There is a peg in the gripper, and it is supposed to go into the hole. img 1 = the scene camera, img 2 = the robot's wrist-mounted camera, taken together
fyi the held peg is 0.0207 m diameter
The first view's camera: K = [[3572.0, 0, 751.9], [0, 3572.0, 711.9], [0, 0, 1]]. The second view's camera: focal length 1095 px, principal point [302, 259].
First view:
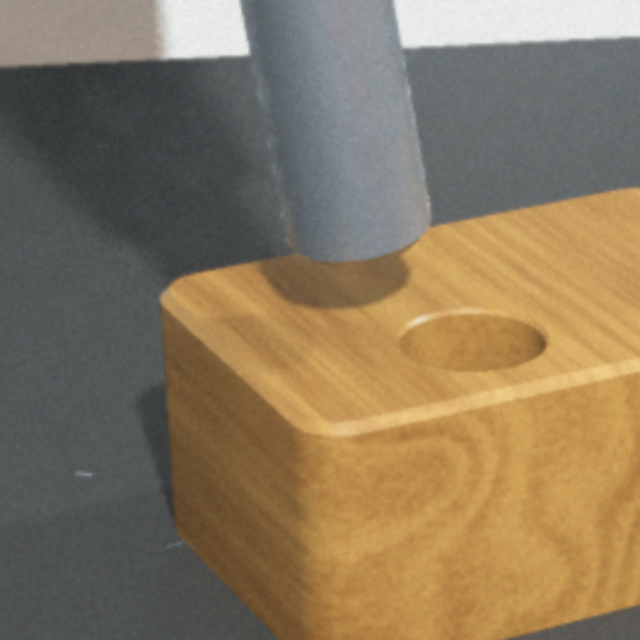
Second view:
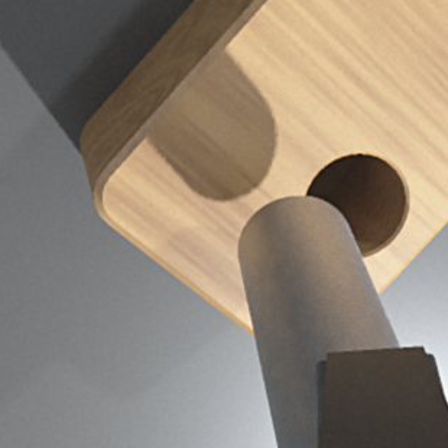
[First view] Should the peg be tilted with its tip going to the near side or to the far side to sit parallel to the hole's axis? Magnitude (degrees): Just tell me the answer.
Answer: near side, 3°
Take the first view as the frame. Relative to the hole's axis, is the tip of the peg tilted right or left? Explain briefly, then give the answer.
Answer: Tip at [361, 240]
30 mm back along its center line: [325, 43]
If it were straight, that would be at [354, 36]
The difference has a component of 29.5 px left
At about 7.34 px/mm, that's 29.5 / 7.34 = 4.0 mm
Its rear end leans asin(4.0 / 30) = 8° that way, so its tip points right
=> right
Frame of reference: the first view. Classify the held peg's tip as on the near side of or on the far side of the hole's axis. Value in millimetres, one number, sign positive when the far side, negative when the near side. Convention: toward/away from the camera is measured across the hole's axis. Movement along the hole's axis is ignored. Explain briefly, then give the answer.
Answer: The first view: tip at [361, 240], hole at [472, 339]
The second view: tip at [293, 243], hole at [356, 206]
Let g be the gap along the axis, d the offset away from the first view's camera, and s the offset to the right in the first view
s ≈ -15.4 mm
In the first view it looks 14.1 mm out along the axis: 0.91 g + 0.41 d + 0.01 s = 14.1
In the second view it looks -2.9 mm out along the axis: 0.42 g - 0.84 d + 0.33 s = -2.9
Solving: g = 13.7 mm, d = 4.3 mm
=> 4.3
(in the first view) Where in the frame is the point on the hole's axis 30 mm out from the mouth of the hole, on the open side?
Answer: [469, 141]
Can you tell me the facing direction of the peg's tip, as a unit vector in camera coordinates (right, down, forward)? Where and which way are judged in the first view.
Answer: [0.10, 0.82, 0.56]
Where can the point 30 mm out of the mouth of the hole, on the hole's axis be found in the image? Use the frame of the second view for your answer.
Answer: [408, 260]
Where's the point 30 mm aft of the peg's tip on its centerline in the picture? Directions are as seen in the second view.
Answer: [320, 328]
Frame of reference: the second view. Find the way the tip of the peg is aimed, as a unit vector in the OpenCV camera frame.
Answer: [-0.15, -0.45, 0.88]
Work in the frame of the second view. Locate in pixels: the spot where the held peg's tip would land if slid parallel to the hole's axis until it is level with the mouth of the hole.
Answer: [276, 219]
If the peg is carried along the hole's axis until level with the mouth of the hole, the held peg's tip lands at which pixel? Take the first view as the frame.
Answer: [364, 328]
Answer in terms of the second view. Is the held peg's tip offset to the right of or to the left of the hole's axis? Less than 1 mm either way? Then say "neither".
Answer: left
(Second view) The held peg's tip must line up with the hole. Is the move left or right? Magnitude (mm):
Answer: right, 15.9 mm
